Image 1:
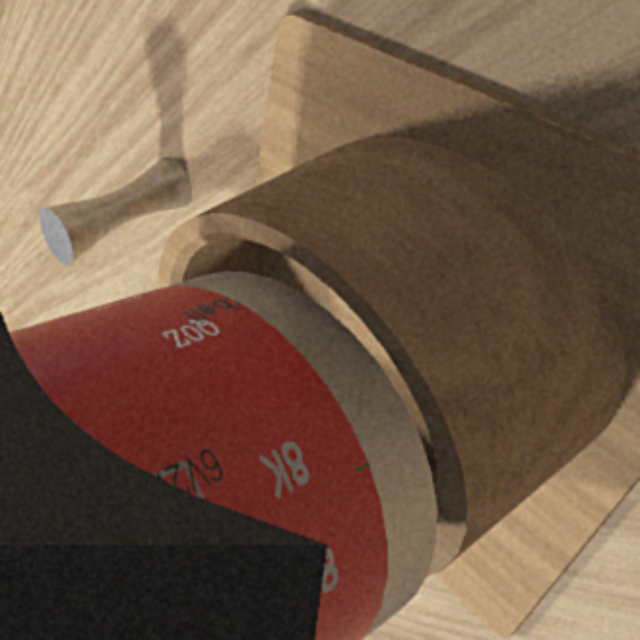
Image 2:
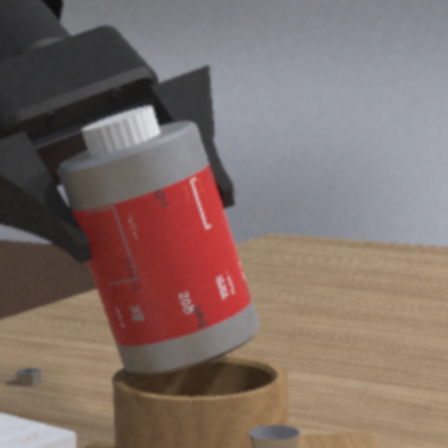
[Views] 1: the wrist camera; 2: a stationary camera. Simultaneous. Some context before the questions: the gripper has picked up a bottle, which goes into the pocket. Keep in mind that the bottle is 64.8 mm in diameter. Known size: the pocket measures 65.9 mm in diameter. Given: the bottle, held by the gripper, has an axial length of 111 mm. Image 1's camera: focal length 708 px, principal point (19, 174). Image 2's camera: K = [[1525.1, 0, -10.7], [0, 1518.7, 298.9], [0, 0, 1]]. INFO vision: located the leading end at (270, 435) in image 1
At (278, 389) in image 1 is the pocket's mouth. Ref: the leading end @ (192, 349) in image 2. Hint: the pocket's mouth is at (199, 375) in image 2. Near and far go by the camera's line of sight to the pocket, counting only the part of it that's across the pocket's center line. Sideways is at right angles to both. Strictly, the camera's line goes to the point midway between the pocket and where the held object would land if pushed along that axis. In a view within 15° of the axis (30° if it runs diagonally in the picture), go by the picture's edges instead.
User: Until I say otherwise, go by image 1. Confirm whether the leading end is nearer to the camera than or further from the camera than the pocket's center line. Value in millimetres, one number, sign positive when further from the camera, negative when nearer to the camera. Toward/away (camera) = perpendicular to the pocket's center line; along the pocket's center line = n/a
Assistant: -5

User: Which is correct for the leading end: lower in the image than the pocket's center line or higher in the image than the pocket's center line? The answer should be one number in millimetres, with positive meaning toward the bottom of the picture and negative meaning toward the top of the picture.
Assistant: 6

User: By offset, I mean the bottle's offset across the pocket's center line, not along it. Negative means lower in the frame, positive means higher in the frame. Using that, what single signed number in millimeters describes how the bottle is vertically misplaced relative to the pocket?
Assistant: -6 mm

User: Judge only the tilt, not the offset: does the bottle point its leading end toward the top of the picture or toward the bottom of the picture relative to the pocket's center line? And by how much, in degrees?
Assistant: 5° down

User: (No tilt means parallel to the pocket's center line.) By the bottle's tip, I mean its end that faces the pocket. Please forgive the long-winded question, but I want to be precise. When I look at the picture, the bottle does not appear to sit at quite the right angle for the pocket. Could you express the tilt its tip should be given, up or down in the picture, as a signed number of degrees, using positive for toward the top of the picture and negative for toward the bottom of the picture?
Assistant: +5°

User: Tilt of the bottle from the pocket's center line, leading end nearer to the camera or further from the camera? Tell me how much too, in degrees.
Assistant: 15° further

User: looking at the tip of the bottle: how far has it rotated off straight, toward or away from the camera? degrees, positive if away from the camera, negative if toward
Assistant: +15°
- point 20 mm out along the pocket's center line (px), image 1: (204, 436)
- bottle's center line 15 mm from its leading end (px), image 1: (215, 462)
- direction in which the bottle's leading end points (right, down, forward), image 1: [0.85, -0.14, 0.51]
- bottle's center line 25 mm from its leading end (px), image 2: (175, 298)
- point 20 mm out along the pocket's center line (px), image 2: (197, 333)
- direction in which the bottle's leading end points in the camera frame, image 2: [0.32, 0.93, 0.17]
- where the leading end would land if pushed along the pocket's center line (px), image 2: (193, 371)
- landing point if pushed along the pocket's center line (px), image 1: (309, 409)
